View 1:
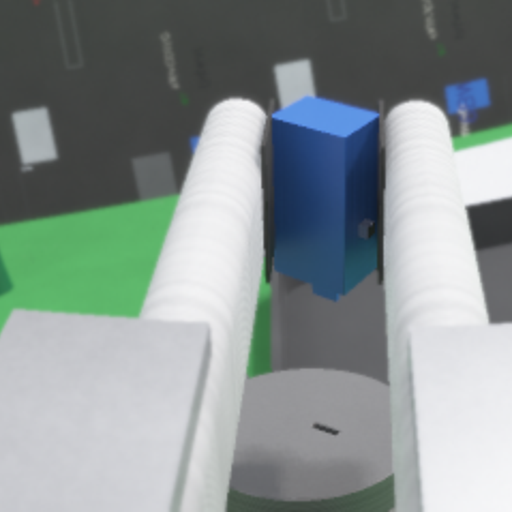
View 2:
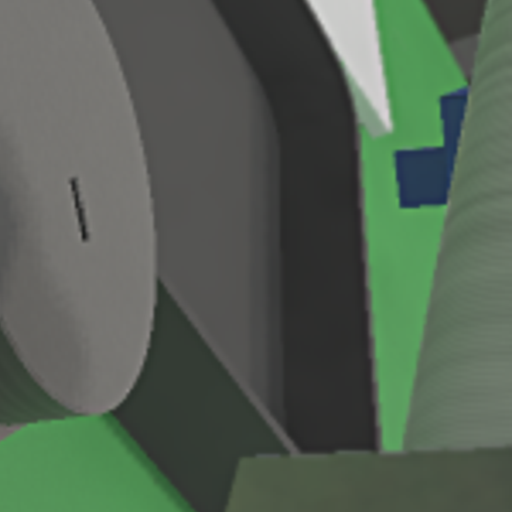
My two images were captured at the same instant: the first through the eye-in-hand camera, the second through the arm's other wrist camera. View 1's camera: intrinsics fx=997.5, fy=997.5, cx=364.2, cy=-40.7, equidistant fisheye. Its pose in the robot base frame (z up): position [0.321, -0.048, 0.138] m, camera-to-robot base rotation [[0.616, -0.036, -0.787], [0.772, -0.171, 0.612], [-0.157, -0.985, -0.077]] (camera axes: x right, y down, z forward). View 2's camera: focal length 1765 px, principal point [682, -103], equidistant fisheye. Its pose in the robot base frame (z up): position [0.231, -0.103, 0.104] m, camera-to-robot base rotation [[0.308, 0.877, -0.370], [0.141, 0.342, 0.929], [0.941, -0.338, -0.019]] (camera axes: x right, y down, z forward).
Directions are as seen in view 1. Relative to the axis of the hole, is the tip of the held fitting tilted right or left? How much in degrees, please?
left, 2°
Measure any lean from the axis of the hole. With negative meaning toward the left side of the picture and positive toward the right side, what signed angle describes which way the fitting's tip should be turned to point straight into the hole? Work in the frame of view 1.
+2°
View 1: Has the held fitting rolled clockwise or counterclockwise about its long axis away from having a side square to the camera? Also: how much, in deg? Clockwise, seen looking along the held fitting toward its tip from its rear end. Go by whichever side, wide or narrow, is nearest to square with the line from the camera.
Unclear from this view: probably between 49° clockwise and 16° clockwise. I'd look again from closer, or from another side.
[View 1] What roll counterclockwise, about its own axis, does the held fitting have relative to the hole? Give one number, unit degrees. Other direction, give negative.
1
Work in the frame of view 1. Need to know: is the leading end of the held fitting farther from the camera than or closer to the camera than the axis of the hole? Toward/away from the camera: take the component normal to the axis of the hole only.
closer
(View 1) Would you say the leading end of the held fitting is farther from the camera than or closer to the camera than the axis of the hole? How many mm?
closer, 2 mm
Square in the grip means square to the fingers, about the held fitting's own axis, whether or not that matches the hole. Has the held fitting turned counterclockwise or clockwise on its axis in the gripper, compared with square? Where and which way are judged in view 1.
clockwise
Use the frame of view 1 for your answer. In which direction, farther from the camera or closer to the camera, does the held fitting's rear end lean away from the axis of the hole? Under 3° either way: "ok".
closer
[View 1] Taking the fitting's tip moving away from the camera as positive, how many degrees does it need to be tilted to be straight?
-6°
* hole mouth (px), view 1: [325, 428]
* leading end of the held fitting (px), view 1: [326, 296]
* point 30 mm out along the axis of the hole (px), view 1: [316, 283]
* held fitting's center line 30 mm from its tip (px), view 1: [325, 133]
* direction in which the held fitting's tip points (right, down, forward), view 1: [-0.01, 0.97, 0.25]
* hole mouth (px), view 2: [80, 208]
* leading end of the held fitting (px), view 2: [397, 179]
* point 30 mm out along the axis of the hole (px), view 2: [413, 149]
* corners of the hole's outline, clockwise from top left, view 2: [71, 179], [77, 177], [89, 237], [83, 240]
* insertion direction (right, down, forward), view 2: [-0.98, 0.20, 0.03]
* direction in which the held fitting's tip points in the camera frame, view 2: [-0.99, 0.11, 0.09]
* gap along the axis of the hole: 28 mm
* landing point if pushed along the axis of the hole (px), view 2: [83, 234]
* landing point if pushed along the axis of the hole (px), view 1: [334, 433]
